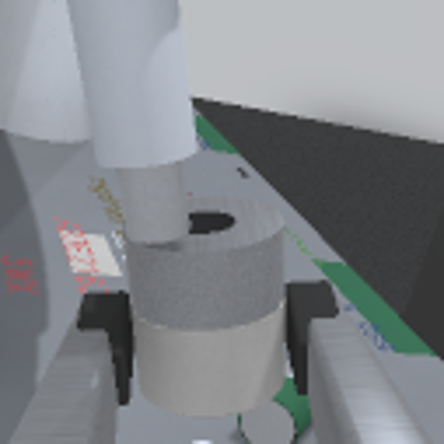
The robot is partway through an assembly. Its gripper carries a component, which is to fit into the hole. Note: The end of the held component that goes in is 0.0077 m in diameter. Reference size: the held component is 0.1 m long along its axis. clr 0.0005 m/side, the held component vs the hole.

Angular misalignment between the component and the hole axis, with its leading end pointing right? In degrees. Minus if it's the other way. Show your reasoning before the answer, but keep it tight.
Leading end at [159, 233]
20 mm back along its center line: [132, 61]
If it were straight, that would be at [144, 61]
The difference has a component of 12.6 px left
At about 9.08 px/mm, that's 12.6 / 9.08 = 1.4 mm
Its tail end leans asin(1.4 / 20) = 4° that way, so its leading end points right
=> 4

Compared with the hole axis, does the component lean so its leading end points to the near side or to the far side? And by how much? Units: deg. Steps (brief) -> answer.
If it were straight, the component would be seen about 70° from end-on
It's seen about 72° from end-on
Its tail end leans 72 - 70 = 2° to the far side, so its leading end points to the near side
=> near side, 2°

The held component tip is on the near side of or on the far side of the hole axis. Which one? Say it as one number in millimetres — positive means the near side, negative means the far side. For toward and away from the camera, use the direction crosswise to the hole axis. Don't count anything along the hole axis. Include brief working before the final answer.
Leading end at [159, 233], hole at [203, 222]
Gap along the axis ≈ 1.7 mm
Pushed straight in, it lands at [160, 246]
Its miss has a component of 21.7 px to the near side
Scale that way ≈ 2.72 px/mm
Offset = 21.7 / 2.72 = 8.0 mm
=> 8.0
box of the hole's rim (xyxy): [170, 211, 236, 233]
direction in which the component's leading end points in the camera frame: [0.10, 0.88, 0.46]
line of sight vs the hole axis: 71°
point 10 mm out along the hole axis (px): [198, 146]
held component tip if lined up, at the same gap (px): [202, 209]
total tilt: 4°
